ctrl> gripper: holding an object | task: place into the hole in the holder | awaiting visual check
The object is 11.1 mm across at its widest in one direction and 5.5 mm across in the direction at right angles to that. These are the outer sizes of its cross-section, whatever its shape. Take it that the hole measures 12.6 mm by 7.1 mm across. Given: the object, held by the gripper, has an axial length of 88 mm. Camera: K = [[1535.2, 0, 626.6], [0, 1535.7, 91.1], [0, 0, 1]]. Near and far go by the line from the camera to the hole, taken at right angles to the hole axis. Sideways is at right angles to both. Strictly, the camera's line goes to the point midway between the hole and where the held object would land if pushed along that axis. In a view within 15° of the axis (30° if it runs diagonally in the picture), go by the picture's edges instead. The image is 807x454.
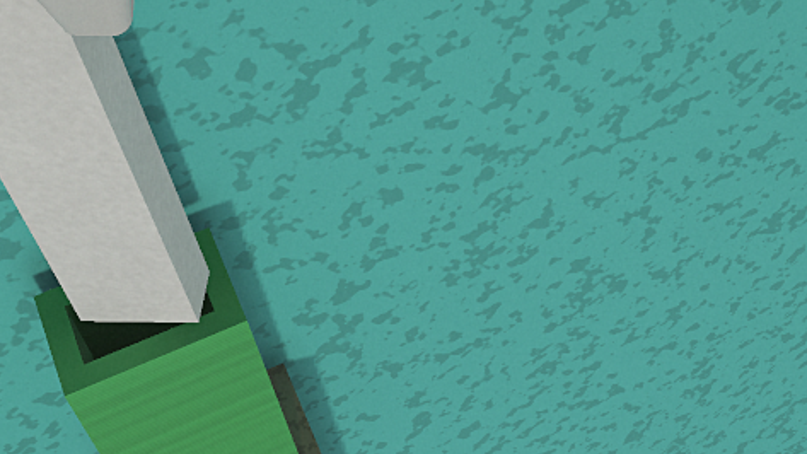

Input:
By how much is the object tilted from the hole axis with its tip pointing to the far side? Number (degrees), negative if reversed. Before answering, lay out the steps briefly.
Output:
Tip at [146, 296]
30 mm back along its center line: [52, 104]
If it were straight, that would be at [53, 99]
The difference has a component of 3.9 px to the near side
At about 9.31 px/mm, that's 3.9 / 9.31 = 0.4 mm
Its tail end leans asin(0.4 / 30) = 1° that way, so its tip points to the far side
So: 1
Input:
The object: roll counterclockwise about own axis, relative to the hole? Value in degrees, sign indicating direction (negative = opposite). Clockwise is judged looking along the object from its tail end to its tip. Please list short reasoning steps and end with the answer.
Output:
Across its tip, its midline runs from [88, 295] to [204, 297]
Matched to the hole, that would run from [88, 319] to [202, 273]
So it's rolled about 28° clockwise
So: -28
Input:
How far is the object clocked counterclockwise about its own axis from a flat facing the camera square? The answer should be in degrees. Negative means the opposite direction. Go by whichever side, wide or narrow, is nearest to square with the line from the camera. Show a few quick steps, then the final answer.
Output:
Across its tip, its midline runs from [88, 295] to [204, 297]
Square to the camera, that would run from [89, 323] to [200, 269]
So it's rolled about 33° clockwise
So: -33
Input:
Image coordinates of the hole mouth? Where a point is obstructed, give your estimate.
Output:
[139, 308]
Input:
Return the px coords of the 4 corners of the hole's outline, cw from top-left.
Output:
[64, 306], [192, 255], [214, 311], [83, 364]
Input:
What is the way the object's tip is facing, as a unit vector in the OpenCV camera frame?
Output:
[0.00, 0.61, 0.79]
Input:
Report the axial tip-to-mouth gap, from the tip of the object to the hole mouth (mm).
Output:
1.5 mm
